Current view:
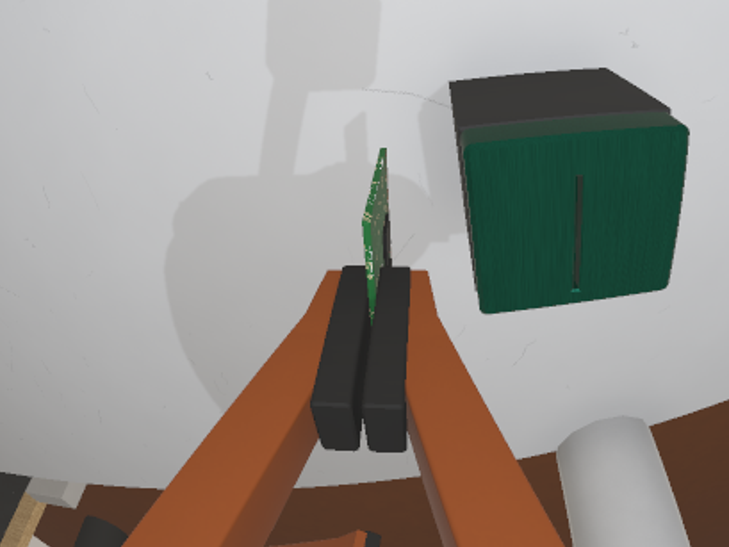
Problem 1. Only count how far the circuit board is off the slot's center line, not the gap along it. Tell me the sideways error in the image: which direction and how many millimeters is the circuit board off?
Left, 54 mm
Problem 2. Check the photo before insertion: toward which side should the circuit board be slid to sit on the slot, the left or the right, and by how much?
The right, 54 mm
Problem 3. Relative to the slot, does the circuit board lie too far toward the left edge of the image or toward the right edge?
It lies too far toward the left edge.
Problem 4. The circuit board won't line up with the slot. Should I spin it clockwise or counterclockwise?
Spin it 8° counterclockwise.
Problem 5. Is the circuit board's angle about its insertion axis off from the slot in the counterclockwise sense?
No.
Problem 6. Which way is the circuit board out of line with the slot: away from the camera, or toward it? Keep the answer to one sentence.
It is out of line toward the camera.
